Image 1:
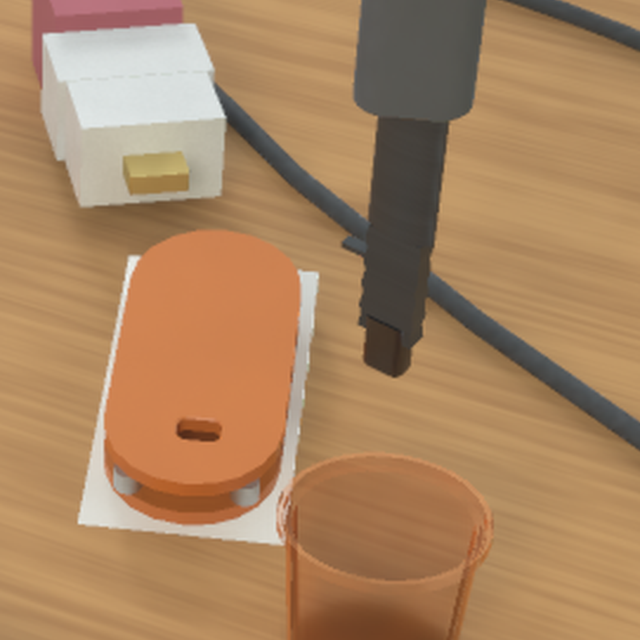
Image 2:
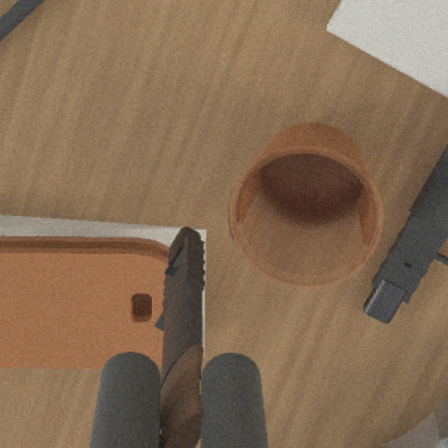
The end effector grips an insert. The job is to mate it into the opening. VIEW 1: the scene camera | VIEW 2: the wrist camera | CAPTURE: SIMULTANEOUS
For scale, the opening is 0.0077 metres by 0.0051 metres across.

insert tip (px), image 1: (386, 363)
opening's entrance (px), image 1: (199, 429)
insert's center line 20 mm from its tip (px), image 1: (396, 270)
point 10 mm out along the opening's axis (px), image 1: (200, 387)
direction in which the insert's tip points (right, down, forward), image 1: [0.05, 0.68, 0.73]
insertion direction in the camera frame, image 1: [0.05, 0.68, 0.73]
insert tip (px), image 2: (184, 243)
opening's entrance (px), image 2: (141, 308)
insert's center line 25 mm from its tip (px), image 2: (183, 296)
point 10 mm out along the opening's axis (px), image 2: (139, 327)
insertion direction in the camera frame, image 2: [-0.01, -0.29, 0.96]
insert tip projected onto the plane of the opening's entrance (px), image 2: (186, 192)
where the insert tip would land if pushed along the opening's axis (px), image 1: (372, 490)

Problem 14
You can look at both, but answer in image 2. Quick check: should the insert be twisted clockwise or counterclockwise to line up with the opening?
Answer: counterclockwise

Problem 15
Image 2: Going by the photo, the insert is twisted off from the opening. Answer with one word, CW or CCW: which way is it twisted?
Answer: CW

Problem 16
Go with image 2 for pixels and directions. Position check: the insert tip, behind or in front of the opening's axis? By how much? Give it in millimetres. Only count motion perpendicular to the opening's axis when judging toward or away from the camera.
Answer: in front, 31.2 mm

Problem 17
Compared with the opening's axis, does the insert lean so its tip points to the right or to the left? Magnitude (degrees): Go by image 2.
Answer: 0.0°

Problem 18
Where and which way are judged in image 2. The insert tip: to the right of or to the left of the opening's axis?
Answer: right

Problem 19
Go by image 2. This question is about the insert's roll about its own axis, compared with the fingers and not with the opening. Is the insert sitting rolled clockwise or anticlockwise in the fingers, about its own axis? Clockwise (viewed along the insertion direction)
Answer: clockwise

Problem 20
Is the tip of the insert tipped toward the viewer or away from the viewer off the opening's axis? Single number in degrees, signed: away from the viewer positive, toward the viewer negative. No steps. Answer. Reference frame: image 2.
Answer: 0.0
